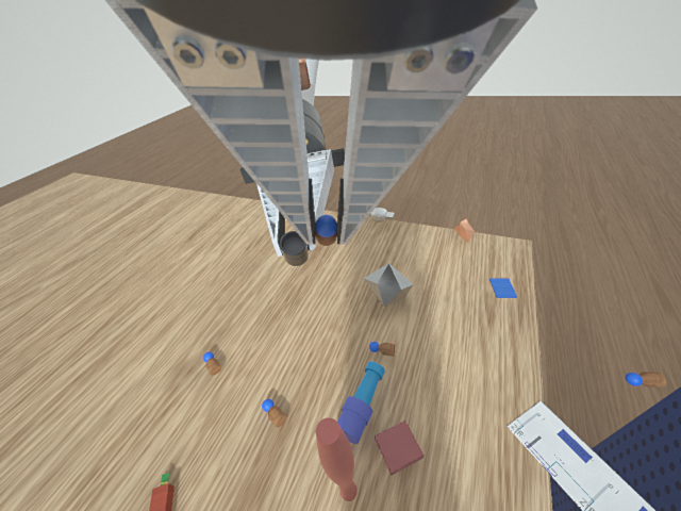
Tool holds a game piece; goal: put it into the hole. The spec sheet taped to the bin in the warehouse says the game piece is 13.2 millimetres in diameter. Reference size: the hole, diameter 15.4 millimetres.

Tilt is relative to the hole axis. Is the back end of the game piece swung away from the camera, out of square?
No
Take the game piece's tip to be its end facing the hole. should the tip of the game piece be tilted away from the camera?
no
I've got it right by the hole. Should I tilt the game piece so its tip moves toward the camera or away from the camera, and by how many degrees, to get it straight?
Tip toward the camera, 11°
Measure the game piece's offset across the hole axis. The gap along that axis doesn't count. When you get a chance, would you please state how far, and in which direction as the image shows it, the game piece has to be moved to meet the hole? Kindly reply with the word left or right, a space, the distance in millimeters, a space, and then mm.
left 21.4 mm
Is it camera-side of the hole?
Yes.
